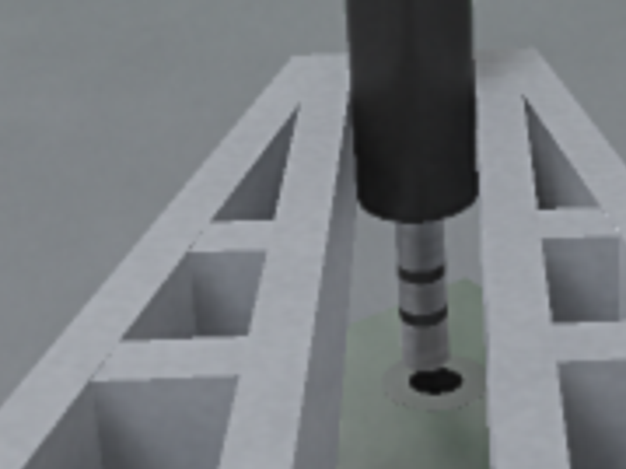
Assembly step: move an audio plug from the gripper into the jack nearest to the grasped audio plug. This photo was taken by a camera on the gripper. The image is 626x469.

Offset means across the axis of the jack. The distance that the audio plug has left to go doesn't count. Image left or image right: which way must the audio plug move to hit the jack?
Image right

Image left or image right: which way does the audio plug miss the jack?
Image left

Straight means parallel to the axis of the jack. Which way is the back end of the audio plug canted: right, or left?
It's canted left.

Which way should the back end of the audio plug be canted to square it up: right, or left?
It should be canted right.

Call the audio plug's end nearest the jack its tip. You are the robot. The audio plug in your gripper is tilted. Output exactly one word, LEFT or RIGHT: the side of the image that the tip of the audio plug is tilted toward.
RIGHT

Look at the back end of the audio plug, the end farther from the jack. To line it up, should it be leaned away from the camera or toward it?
Away

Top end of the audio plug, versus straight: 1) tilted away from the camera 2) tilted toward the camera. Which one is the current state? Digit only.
2

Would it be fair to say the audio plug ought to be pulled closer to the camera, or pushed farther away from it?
pushed
